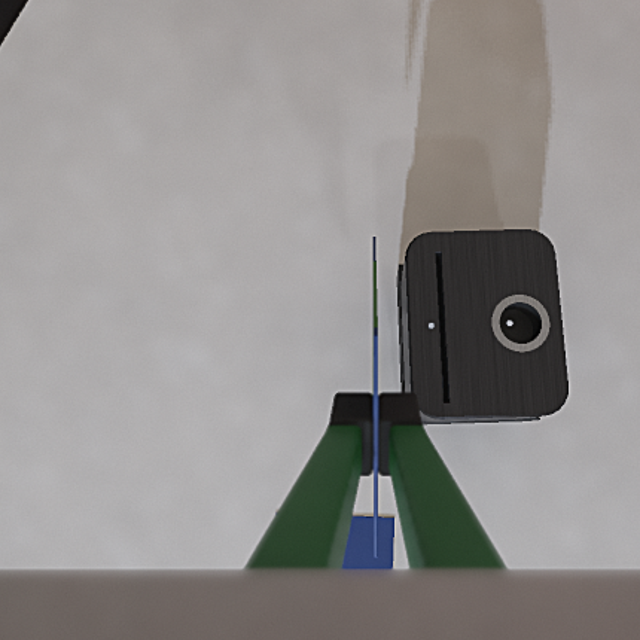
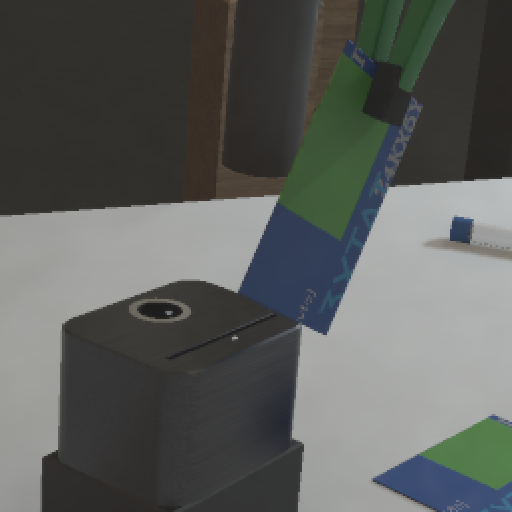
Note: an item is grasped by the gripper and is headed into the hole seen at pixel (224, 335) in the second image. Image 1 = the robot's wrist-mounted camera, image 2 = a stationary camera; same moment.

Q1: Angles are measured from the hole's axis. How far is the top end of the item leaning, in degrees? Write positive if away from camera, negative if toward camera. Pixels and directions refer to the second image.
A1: +25°

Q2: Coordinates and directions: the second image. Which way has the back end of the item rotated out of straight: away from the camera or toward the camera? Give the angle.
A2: Away from the camera, 25°

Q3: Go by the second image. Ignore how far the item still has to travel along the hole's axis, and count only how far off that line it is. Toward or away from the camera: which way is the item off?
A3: Toward the camera

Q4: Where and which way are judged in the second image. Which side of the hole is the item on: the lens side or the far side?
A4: the lens side

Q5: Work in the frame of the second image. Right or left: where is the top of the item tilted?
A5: right

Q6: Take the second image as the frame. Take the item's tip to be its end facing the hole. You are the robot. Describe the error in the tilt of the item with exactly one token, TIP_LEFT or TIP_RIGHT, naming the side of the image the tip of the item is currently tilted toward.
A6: TIP_LEFT

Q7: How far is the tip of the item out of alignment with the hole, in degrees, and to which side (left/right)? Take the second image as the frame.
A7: 18 degrees, left

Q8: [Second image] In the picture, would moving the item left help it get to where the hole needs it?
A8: Yes

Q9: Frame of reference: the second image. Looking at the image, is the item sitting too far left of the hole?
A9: No
